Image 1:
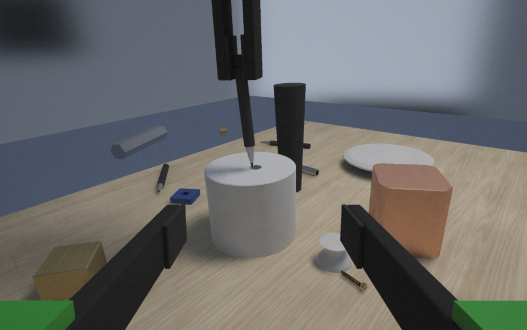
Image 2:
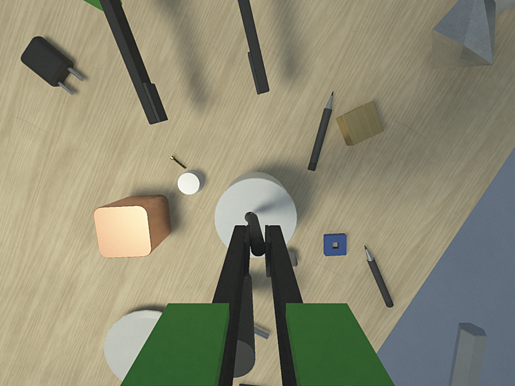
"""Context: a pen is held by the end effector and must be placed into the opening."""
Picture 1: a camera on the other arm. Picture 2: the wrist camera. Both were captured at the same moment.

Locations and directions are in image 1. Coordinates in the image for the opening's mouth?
(255,167)
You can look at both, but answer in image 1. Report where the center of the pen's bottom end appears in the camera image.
(252,167)
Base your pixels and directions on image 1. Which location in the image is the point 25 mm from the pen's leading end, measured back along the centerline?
(248,139)
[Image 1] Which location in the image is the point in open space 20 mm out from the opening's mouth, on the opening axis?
(254,145)
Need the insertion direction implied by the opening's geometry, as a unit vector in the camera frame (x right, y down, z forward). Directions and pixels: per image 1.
[0.04, 0.93, 0.36]
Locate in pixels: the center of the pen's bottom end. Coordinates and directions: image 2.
(251,213)
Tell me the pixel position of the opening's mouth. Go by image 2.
(250,217)
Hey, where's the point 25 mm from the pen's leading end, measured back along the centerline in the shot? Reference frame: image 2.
(252,220)
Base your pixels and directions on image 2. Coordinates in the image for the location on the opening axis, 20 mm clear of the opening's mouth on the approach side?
(249,223)
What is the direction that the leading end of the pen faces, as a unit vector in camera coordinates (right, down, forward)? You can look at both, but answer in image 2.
[-0.07, -0.16, 0.98]
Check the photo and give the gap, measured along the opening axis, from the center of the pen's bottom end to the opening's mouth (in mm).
1.2
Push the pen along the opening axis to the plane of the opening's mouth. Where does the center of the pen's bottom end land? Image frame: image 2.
(251,212)
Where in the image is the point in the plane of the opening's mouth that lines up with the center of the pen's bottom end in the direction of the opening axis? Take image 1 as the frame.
(252,169)
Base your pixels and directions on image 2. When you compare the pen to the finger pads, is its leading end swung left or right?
left
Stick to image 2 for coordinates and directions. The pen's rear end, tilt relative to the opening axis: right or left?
right
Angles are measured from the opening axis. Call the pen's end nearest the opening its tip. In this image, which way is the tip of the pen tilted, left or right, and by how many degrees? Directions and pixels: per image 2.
Left, 3.5 degrees
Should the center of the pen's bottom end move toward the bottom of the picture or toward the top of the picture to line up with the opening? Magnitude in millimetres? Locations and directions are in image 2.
4.4 mm down
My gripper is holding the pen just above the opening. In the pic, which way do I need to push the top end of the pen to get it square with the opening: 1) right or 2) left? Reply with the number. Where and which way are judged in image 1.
1
